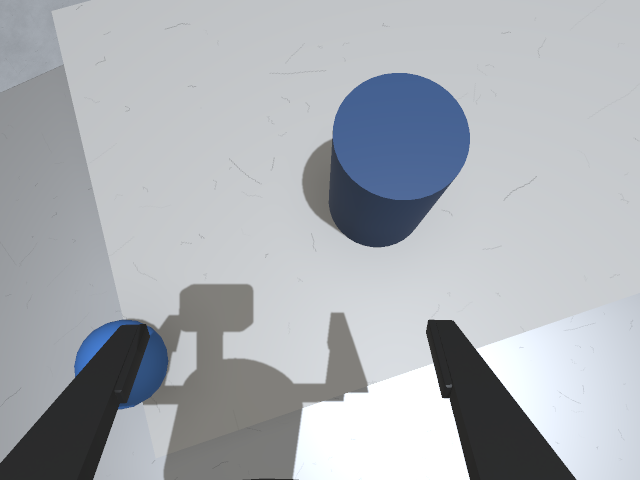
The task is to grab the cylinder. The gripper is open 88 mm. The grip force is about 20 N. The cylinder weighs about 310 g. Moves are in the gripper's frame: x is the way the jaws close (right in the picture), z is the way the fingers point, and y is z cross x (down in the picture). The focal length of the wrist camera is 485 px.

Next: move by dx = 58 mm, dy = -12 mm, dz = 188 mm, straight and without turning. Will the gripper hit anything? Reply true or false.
true
